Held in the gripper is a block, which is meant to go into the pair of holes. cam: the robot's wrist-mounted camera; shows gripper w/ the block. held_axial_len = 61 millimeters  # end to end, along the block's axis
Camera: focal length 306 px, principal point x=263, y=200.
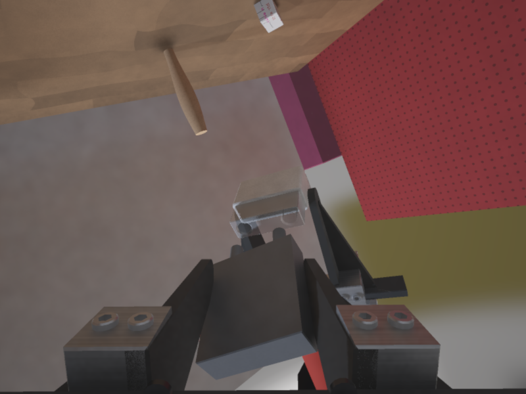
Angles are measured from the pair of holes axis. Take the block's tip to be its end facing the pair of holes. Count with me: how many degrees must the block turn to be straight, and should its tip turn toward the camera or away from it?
4 degrees, toward the camera.
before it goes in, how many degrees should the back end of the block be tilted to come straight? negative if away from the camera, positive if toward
-4°
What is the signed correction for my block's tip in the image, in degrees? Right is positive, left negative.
7°
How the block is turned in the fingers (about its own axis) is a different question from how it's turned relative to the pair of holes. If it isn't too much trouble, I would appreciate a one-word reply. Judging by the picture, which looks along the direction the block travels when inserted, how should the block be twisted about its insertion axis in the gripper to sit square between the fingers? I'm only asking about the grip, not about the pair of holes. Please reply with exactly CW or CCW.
CW
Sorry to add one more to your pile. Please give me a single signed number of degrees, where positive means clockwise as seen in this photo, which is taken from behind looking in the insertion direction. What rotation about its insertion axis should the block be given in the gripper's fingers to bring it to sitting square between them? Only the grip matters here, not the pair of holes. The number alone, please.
27
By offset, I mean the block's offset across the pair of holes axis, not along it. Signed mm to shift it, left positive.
-2.6 mm
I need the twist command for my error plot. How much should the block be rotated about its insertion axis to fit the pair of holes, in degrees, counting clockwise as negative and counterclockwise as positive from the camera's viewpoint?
-6°
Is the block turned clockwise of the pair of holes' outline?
No.
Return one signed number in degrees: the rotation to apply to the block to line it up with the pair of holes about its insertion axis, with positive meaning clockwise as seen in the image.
6
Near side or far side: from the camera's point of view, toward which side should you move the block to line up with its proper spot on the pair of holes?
Near side
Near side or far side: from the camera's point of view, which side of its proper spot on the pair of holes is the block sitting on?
Far side
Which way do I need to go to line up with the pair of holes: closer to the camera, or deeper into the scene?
Closer to the camera.
